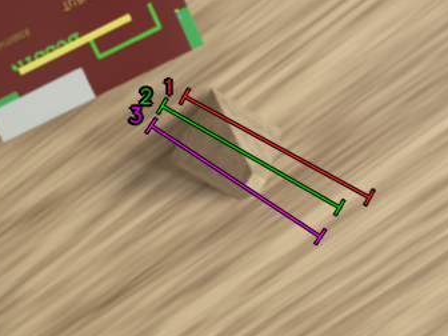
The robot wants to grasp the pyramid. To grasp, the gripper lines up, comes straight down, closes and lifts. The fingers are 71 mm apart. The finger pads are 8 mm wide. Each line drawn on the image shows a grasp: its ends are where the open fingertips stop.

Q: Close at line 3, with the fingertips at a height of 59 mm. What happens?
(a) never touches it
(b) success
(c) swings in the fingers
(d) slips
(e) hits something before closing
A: b
